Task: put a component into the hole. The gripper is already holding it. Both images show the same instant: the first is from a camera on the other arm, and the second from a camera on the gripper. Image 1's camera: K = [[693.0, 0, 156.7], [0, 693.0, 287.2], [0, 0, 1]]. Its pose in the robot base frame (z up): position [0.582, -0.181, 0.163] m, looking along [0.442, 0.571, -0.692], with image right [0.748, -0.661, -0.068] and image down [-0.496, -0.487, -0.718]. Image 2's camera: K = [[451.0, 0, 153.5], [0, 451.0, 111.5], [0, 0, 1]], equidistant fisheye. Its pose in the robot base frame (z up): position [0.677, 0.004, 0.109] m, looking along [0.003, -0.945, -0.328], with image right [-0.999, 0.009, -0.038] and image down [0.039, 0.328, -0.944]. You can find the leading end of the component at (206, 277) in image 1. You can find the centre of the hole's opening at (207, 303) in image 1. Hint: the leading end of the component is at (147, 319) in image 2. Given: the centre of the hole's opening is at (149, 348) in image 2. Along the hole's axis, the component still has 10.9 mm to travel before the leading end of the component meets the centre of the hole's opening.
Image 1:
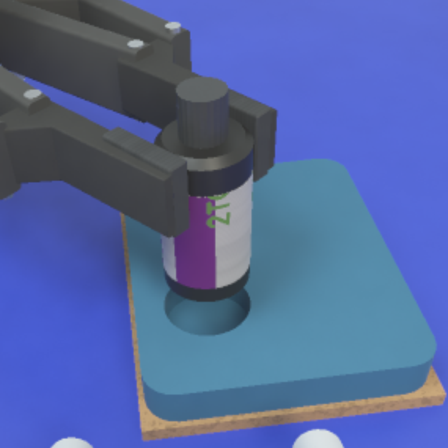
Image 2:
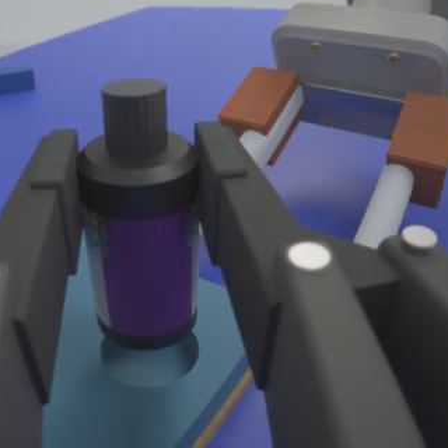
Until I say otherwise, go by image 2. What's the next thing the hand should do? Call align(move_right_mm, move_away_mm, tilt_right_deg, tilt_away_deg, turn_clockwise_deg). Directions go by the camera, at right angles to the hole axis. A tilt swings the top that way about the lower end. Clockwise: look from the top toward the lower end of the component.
align(0.0, -0.2, 0, 0, 0)
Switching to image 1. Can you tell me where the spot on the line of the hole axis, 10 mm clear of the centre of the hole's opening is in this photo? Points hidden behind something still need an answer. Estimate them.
(206, 279)
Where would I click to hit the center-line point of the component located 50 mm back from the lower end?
(202, 122)
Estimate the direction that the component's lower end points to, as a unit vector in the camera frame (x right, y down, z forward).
[0.07, 0.72, 0.69]
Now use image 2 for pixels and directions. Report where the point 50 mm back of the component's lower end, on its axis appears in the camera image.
(135, 129)
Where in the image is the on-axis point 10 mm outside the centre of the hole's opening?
(147, 322)
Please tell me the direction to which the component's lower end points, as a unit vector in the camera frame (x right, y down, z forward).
[0.04, 0.94, 0.33]
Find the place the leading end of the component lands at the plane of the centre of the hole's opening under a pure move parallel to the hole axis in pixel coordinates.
(149, 348)
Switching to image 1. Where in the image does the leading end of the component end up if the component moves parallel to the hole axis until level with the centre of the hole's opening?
(207, 303)
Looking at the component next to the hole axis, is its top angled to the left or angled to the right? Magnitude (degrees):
0°
